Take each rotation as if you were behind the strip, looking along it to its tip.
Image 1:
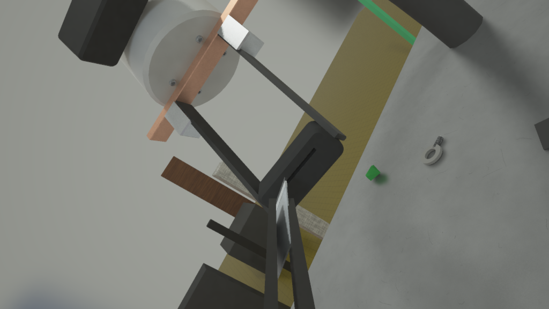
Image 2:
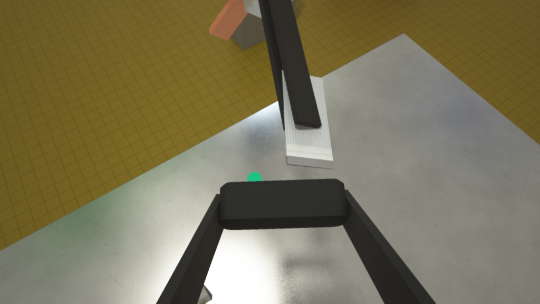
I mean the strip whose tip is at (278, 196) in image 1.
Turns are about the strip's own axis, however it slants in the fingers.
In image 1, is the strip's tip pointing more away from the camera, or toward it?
Away
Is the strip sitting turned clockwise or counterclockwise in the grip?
Clockwise
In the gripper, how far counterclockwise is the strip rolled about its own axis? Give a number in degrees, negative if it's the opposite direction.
-18
